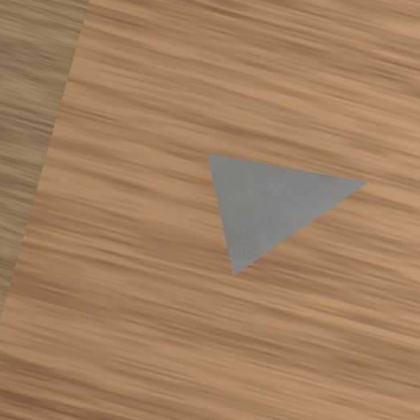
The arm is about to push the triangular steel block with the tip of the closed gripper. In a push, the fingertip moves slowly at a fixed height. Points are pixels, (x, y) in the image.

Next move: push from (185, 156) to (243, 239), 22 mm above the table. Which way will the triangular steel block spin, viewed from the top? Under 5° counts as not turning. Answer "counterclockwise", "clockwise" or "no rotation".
counterclockwise
